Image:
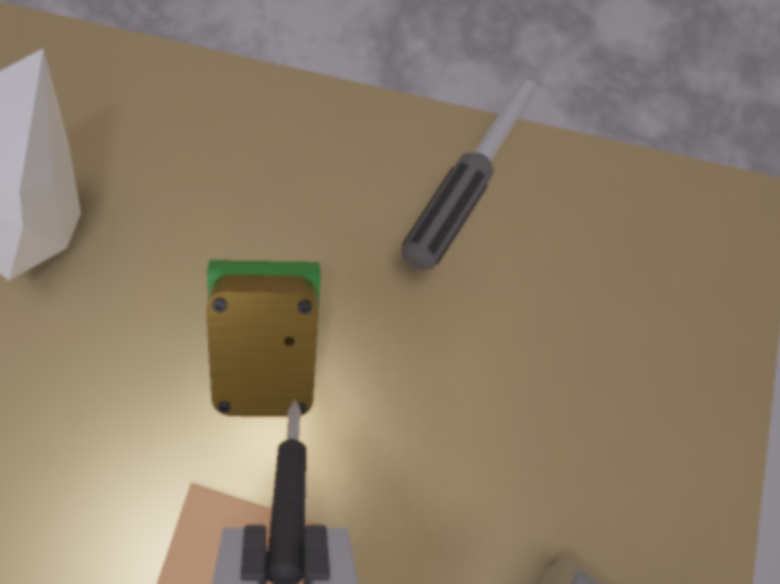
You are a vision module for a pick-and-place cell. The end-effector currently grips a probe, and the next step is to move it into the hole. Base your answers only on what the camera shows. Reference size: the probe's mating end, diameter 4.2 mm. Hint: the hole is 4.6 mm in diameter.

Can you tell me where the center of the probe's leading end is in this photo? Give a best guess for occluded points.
(295, 400)

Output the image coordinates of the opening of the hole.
(289, 341)

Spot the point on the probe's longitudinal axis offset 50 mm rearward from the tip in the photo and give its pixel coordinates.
(287, 518)

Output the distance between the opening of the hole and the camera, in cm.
22.1 cm

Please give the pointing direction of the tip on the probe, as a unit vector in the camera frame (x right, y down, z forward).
[0.05, -0.56, 0.82]

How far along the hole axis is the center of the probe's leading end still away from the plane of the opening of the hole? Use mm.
39.6 mm

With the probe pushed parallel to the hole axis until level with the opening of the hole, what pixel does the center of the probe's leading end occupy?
(293, 342)

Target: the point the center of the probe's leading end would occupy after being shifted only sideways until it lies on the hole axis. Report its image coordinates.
(290, 399)

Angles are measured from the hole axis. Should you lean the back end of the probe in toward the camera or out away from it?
toward

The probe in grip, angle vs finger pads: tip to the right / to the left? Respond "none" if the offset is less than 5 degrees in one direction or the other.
none

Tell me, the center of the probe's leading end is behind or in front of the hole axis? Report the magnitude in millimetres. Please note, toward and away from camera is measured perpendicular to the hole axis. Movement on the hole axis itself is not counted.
Behind, 0.4 mm

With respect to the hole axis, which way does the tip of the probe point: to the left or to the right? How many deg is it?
Right, 3.2 degrees

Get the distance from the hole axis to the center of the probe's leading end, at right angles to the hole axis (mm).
1.7 mm
